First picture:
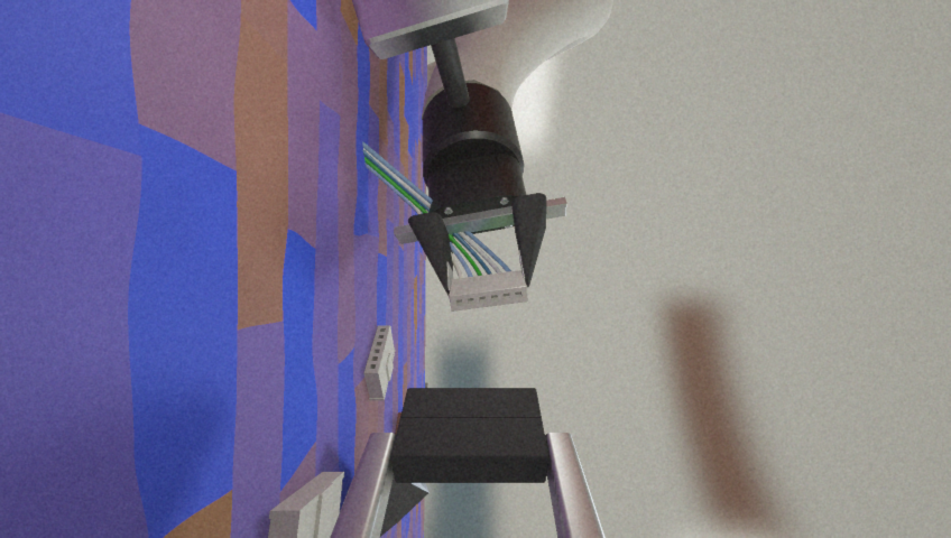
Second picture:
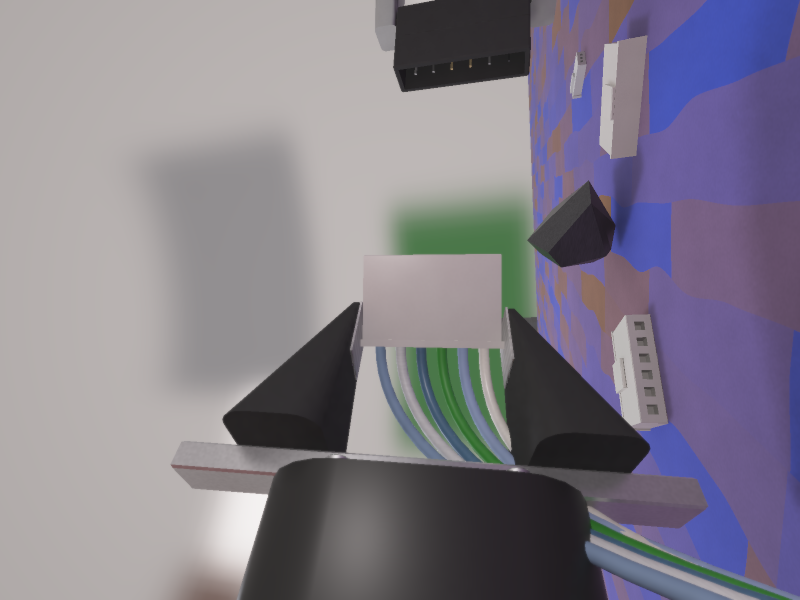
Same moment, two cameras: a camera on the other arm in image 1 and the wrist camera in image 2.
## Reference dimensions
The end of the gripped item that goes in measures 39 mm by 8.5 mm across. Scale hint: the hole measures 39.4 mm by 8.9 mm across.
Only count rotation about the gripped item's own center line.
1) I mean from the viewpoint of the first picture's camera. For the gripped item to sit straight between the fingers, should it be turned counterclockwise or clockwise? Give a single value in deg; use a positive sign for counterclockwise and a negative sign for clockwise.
+2.3

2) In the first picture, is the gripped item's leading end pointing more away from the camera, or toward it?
Toward

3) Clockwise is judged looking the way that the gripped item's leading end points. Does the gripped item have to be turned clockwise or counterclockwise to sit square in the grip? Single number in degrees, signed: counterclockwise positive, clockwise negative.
-2.3

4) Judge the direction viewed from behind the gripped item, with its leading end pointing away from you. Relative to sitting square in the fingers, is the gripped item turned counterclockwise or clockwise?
Counterclockwise
